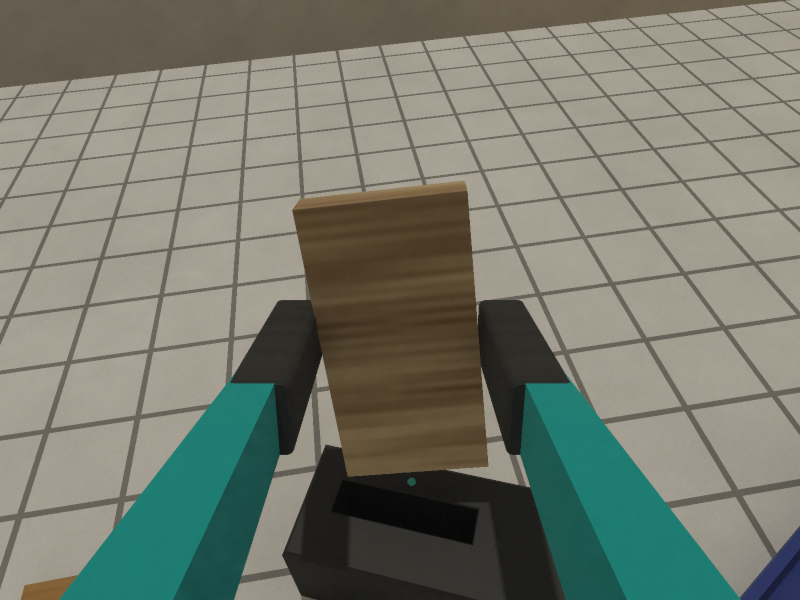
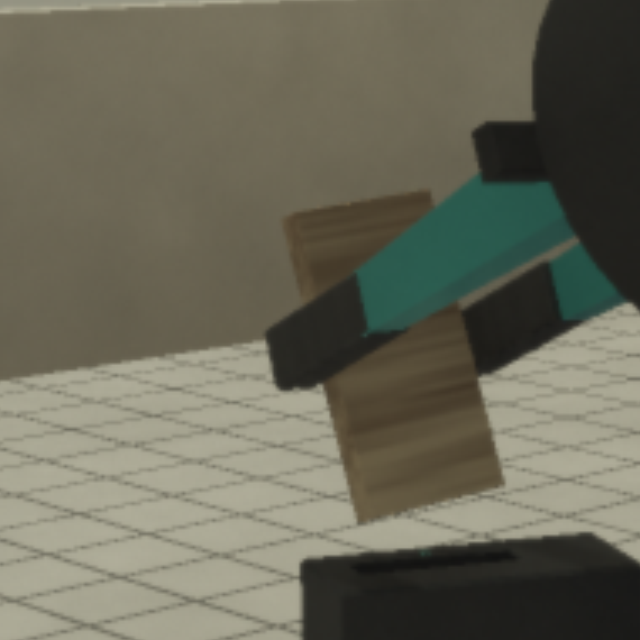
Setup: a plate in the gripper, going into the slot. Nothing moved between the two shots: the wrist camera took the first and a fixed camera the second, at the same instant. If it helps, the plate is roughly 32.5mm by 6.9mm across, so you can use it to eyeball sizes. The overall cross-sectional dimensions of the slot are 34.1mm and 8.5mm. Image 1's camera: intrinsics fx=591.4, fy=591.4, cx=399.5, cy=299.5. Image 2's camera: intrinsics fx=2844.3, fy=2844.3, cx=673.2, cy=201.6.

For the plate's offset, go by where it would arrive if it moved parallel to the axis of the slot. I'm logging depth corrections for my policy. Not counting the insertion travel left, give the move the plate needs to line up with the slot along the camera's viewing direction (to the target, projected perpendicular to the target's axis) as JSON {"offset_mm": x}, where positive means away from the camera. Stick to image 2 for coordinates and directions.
{"offset_mm": -8}
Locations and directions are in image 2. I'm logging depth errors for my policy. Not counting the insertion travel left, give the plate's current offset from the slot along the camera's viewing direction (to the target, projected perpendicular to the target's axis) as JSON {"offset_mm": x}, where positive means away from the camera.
{"offset_mm": 8}
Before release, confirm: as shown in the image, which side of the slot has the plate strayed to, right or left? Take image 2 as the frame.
Left
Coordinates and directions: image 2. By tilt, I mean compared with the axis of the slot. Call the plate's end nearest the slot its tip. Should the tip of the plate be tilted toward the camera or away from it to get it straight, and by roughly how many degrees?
Away from the camera, 14°
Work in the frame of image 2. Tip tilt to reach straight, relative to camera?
14° away from the camera.
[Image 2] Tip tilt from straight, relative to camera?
14° toward the camera.
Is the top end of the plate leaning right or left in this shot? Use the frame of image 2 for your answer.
Left.
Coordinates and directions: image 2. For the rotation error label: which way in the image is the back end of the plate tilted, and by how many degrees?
Left, 14°
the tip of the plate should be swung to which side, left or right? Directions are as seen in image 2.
left
